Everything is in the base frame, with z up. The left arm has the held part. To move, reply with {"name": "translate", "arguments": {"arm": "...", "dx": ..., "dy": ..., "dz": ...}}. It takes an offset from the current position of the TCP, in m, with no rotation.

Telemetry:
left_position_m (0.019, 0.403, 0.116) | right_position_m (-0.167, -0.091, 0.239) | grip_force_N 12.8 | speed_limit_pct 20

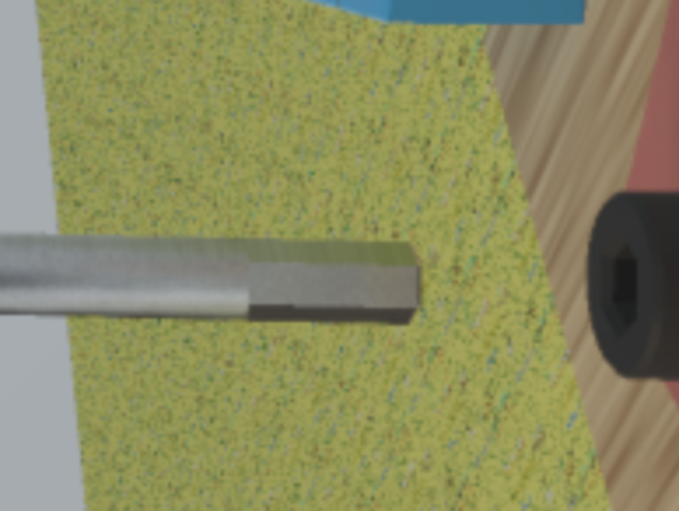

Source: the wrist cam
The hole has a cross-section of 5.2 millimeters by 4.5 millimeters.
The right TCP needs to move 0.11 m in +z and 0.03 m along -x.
{"name": "translate", "arguments": {"arm": "right", "dx": -0.030, "dy": 0.000, "dz": 0.110}}
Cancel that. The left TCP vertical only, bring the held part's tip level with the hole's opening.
{"name": "translate", "arguments": {"arm": "left", "dx": 0.000, "dy": 0.000, "dz": -0.012}}
